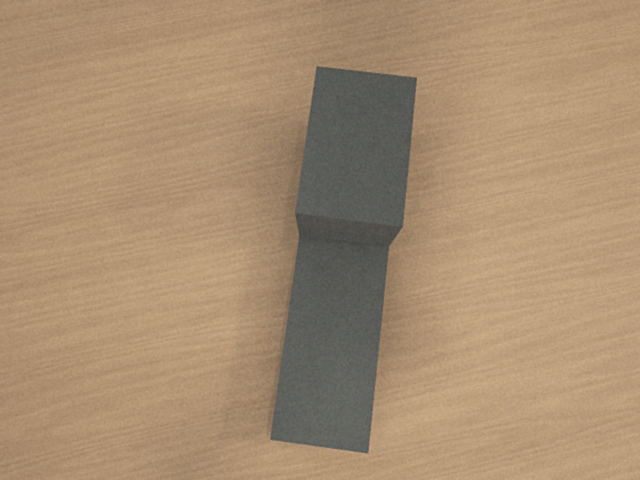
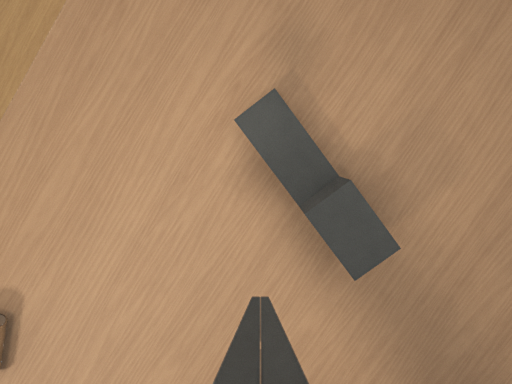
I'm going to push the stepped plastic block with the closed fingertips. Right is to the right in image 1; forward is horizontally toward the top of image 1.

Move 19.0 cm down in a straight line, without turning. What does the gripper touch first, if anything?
Nothing
